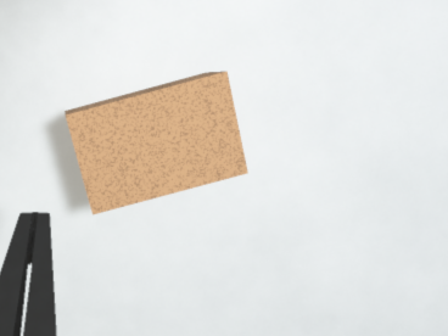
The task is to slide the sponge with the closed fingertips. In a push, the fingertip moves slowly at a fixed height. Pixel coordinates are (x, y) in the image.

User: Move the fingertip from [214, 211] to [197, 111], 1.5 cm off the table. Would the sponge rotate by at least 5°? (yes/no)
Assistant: yes

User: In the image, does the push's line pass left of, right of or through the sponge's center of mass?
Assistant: Right of it

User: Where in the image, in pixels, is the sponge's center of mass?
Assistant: [151, 140]
